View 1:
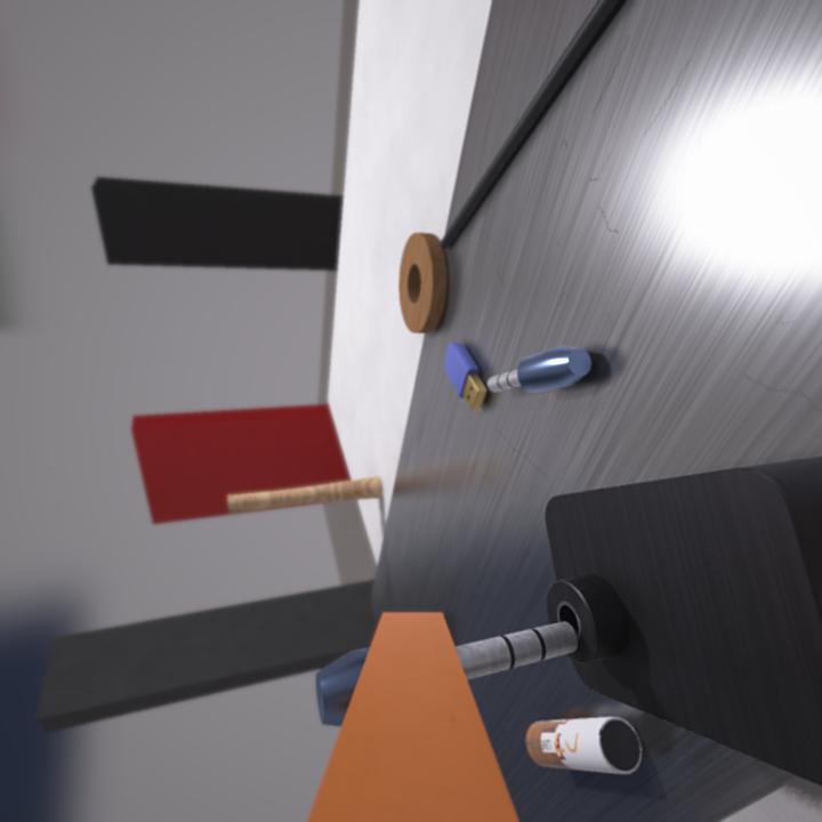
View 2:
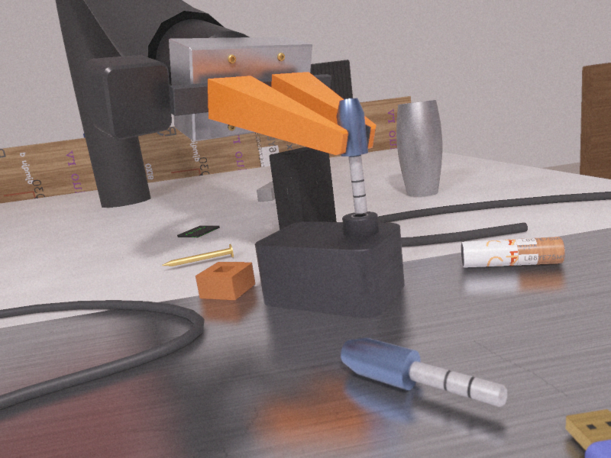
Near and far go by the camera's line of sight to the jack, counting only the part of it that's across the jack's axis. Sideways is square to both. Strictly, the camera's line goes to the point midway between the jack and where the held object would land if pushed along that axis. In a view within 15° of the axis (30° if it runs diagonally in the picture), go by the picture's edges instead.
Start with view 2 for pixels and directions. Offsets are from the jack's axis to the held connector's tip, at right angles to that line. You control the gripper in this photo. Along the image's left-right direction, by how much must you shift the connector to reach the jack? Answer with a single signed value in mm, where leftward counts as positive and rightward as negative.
+0.9 mm

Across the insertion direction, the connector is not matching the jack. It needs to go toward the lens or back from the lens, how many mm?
Toward the lens, 2.8 mm.

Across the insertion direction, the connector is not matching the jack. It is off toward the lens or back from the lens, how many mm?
Back from the lens, 2.8 mm.

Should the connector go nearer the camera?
Yes
